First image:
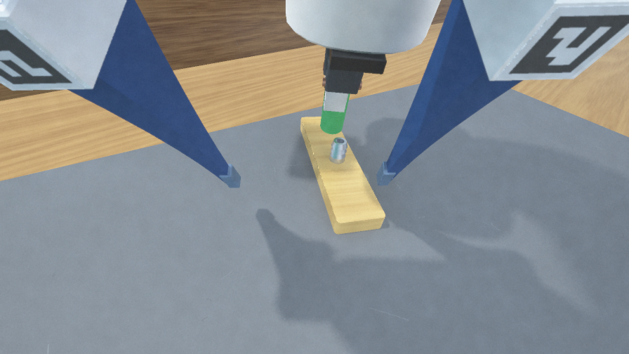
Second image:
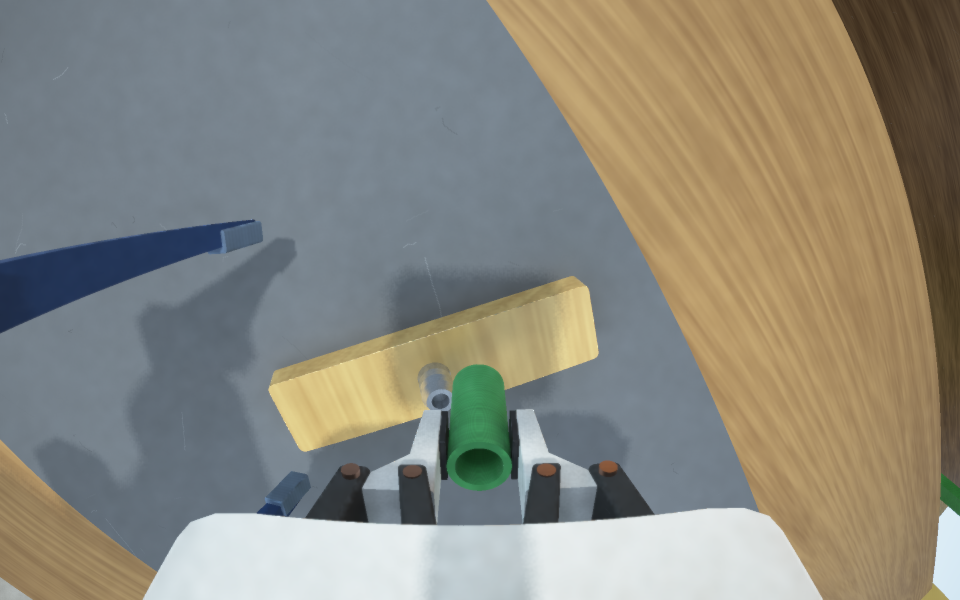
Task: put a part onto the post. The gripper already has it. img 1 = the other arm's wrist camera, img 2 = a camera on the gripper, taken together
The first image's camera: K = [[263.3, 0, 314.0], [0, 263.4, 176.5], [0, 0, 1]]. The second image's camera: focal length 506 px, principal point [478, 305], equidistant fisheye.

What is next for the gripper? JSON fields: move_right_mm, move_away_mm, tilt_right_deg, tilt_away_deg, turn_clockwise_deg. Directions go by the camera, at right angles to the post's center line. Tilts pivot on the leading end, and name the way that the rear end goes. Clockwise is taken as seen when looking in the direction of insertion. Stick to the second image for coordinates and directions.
{"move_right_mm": -14.2, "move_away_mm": 3.7, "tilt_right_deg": 11, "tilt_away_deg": 3, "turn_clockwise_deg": 0}

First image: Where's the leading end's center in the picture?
[331, 126]

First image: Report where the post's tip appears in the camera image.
[340, 140]

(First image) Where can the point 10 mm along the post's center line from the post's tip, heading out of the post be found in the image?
[342, 129]

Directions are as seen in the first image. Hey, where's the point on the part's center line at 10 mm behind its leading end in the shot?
[333, 116]

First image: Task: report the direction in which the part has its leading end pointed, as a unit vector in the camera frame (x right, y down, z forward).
[-0.08, 0.59, 0.81]

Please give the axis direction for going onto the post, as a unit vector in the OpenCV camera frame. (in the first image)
[-0.09, 0.74, 0.67]

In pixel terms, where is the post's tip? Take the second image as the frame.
[440, 401]

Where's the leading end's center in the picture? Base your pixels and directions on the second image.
[478, 386]

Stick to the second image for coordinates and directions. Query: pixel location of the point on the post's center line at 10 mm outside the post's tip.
[444, 416]

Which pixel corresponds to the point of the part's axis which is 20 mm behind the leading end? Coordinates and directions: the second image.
[478, 419]

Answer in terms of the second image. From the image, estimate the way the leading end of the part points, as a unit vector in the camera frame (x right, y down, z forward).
[-0.01, -0.37, 0.93]

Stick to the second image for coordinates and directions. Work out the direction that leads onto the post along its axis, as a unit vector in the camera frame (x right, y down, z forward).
[-0.21, -0.37, 0.91]

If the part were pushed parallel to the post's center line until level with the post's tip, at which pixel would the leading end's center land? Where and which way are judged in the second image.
[476, 380]

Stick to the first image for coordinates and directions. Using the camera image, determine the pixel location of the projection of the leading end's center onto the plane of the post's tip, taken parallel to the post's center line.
[330, 130]
